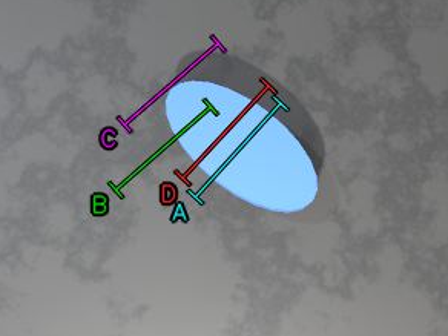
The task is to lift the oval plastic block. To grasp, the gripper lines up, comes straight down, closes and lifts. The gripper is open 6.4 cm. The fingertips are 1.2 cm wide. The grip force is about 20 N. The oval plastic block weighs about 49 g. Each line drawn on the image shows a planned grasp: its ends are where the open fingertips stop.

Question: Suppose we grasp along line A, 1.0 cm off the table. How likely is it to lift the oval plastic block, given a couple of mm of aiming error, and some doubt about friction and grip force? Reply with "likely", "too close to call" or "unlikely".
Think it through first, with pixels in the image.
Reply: Open fingertips: [195, 197] and [280, 103]
Way in: clear.
The fingers overlap it by 0.9 cm from their tips.
Width at the pads: 4.1 cm
Once gripped, the pads press on it head-on.
Weight: about 49 g
Center of mass: [241, 147], 0.0 cm horizontally from the middle of where it's gripped
The pads can hold that.
Answer: likely
